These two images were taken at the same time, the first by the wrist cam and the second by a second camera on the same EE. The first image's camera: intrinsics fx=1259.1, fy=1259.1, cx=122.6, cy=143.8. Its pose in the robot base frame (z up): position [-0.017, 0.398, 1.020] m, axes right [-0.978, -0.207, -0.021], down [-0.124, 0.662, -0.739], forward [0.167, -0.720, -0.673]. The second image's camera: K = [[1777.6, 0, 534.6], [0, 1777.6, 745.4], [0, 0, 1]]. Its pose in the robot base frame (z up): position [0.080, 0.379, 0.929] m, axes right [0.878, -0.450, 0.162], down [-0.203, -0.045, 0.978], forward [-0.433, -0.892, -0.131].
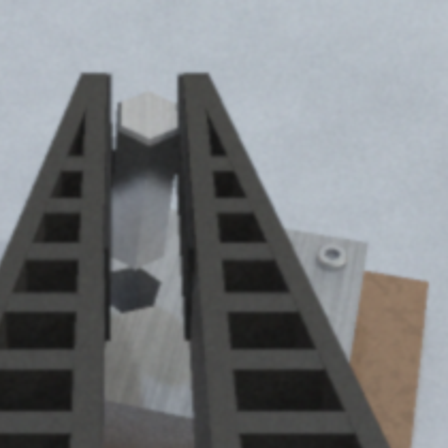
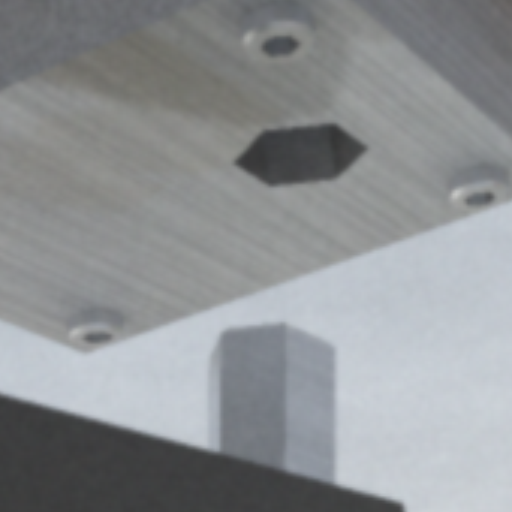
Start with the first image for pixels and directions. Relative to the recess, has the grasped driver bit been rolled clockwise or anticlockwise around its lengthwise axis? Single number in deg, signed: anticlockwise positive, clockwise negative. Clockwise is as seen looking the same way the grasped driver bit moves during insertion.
15

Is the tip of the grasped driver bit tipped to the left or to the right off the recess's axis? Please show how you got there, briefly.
Tip at (134,244)
30 mm back along its center line: (149,115)
If it were straight, that would be at (131,94)
The difference has a component of 16.9 px to the right
At about 7.39 px/mm, that's 16.9 / 7.39 = 2.3 mm
Its rear end leans asin(2.3 / 30) = 4° that way, so its tip points to the left
=> left

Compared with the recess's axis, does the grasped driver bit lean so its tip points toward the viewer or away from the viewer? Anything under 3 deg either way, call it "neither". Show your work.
If it were straight, the grasped driver bit would be seen about 43° from end-on
It's seen about 36° from end-on
Its rear end leans 43 - 36 = 7° toward the viewer, so its tip points away from the viewer
=> away

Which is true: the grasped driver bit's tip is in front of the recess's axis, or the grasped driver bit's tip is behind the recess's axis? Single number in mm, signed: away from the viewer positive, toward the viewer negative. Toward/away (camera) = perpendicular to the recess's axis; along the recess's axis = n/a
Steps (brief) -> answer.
The first image: tip at (134,244), recess at (130,289)
The second image: tip at (271,345), recess at (301,155)
Let g be the gap along the axis, d the offset away from the first image's camera, and s the offset to the right in the first image
s ≈ 0.9 mm
In the first image it looks 6.7 mm out along the axis: 0.66 g + 0.75 d = 6.7
In the second image it looks 13.1 mm out along the axis: 0.89 g + 0.33 d + 0.31 s = 13.1
Solving: g = 16.5 mm, d = -5.6 mm
=> -5.6
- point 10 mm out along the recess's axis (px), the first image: (129,247)
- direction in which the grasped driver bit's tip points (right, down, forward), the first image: [-0.06, 0.64, 0.77]
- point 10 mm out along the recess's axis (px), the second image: (319,276)
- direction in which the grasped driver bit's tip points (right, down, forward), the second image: [-0.02, -0.98, 0.19]
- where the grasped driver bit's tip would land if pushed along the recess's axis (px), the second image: (241,142)
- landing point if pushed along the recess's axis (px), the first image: (136,314)

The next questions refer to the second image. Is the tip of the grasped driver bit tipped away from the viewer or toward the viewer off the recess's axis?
away

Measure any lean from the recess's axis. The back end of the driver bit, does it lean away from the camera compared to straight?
No

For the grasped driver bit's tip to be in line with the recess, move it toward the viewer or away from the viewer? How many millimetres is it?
away, 3.2 mm

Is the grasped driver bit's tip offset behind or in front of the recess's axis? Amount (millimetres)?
in front, 3.2 mm
